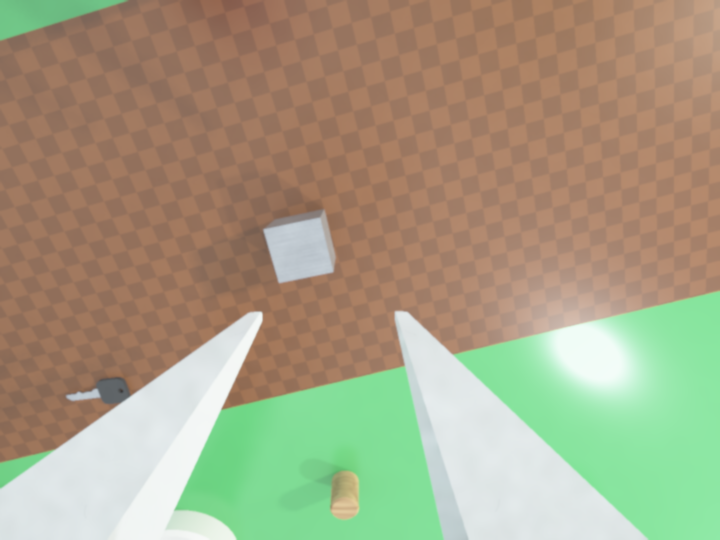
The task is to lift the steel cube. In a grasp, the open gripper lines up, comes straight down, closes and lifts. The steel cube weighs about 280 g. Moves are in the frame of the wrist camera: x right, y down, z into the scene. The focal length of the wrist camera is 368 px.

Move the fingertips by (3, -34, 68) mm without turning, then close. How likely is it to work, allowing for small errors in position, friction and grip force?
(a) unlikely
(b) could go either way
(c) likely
a

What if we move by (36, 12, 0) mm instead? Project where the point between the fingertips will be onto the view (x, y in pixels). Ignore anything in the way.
(414, 344)

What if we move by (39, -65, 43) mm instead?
(408, 185)
